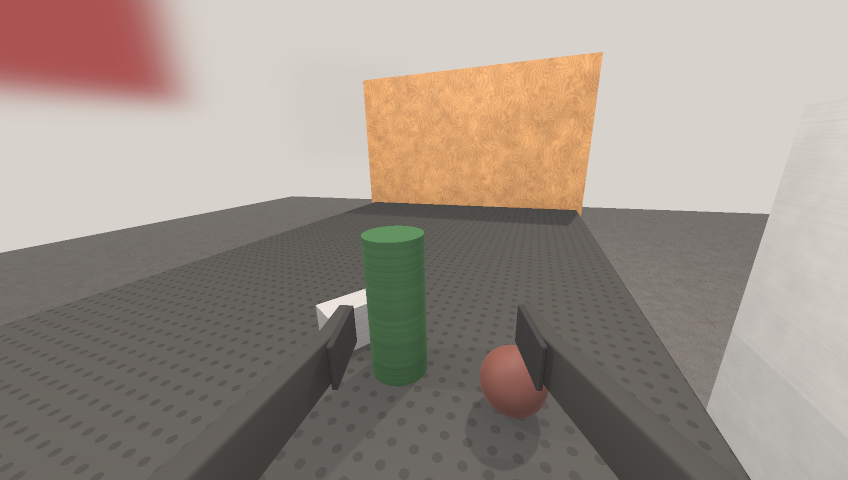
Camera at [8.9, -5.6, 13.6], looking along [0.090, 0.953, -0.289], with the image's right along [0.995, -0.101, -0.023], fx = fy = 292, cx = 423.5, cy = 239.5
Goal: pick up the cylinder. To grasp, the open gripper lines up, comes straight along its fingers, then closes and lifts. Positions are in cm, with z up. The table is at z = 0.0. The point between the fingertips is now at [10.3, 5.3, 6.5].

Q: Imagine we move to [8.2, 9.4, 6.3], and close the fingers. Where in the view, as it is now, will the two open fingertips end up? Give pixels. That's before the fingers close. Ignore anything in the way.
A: [326, 289] and [450, 288]

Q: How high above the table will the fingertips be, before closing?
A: 6.3 cm

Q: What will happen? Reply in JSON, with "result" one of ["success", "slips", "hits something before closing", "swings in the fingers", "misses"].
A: {"result": "slips"}

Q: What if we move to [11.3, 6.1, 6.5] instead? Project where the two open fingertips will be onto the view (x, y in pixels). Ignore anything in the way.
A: [380, 312] and [531, 311]

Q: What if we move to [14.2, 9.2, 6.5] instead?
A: [432, 280] and [554, 279]

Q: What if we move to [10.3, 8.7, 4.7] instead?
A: [365, 318] and [489, 317]
